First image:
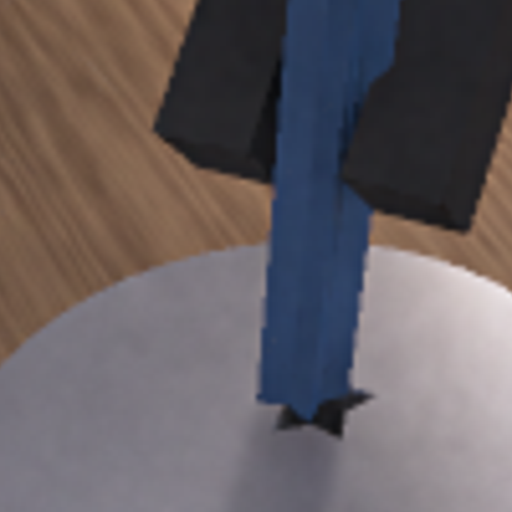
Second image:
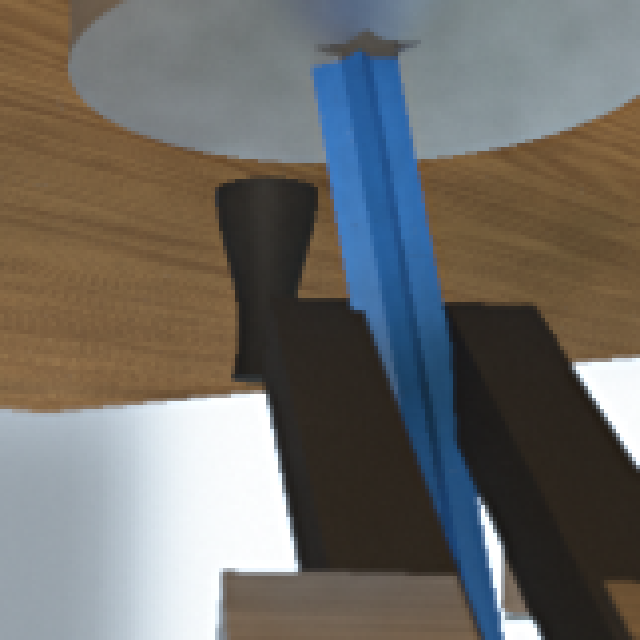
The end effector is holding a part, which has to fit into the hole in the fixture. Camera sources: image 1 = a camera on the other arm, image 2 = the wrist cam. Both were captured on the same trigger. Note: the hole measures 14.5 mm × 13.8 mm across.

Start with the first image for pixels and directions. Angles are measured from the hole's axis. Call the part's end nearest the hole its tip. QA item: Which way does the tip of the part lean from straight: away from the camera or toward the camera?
The tip leans 2.8° away from the camera.

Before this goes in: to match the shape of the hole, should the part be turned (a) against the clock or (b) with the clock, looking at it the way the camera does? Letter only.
a

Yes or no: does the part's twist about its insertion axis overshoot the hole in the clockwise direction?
Yes

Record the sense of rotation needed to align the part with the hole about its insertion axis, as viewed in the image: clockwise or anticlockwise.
anticlockwise

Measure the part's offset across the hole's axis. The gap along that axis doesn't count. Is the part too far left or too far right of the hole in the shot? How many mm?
Left, 2 mm

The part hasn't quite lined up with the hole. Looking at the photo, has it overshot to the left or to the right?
It has overshot to the left.

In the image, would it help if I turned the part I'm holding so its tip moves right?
Yes

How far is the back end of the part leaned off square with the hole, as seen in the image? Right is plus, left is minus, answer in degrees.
7.9°
